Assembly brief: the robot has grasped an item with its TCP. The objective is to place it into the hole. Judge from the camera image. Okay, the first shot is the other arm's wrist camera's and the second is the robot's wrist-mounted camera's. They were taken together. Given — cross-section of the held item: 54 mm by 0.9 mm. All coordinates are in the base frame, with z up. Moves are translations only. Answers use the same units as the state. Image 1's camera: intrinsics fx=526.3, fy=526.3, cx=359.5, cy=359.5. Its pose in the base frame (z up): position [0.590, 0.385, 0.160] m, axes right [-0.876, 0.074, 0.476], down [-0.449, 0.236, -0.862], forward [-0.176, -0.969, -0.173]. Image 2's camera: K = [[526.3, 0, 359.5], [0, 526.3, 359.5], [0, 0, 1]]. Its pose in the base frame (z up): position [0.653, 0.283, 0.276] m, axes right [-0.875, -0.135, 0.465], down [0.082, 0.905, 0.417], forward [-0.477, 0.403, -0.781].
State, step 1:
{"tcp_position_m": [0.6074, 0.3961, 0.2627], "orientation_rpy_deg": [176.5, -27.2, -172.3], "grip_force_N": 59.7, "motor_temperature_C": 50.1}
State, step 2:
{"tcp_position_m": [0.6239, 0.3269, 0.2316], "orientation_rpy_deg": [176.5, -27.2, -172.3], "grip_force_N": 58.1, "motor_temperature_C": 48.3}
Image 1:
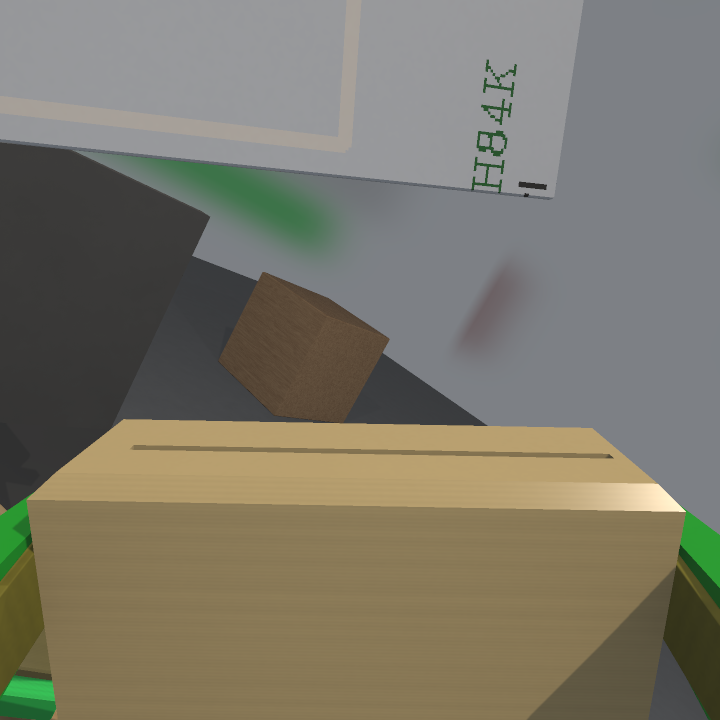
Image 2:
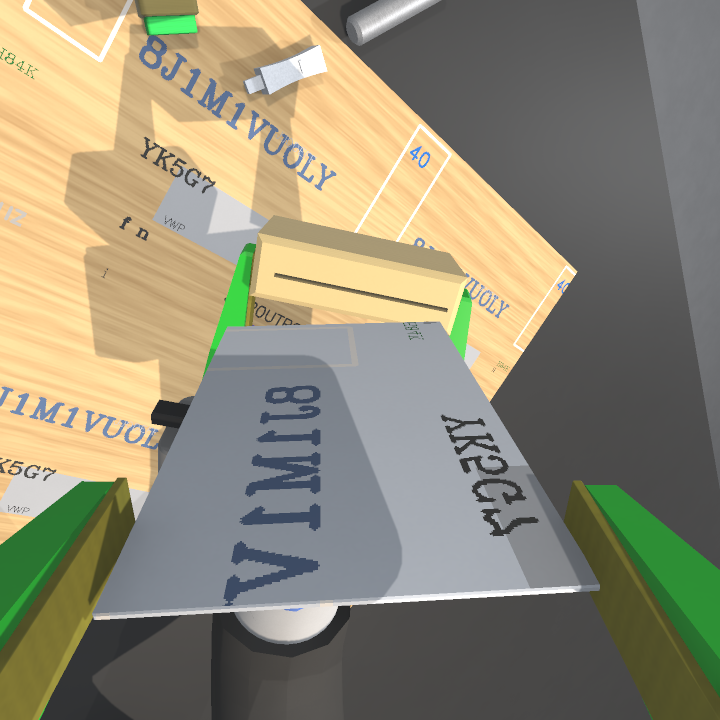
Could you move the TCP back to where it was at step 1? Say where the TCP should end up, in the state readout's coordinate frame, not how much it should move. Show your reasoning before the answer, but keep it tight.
Now at [0.6239, 0.3269, 0.2316]
Move by [-0.0165, 0.0692, 0.0311]
x: 0.6239 - 0.0165 = 0.6074
y: 0.3269 + 0.0692 = 0.3961
z: 0.2316 + 0.0311 = 0.2627
Final answer: [0.6074, 0.3961, 0.2627]
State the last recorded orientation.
[176.5, -27.2, -172.3]
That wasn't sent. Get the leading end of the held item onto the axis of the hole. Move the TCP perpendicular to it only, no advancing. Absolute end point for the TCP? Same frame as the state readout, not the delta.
[0.6174, 0.3262, 0.2350]
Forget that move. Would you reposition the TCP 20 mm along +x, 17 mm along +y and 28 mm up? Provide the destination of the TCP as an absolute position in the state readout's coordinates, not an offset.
[0.6439, 0.3439, 0.2596]
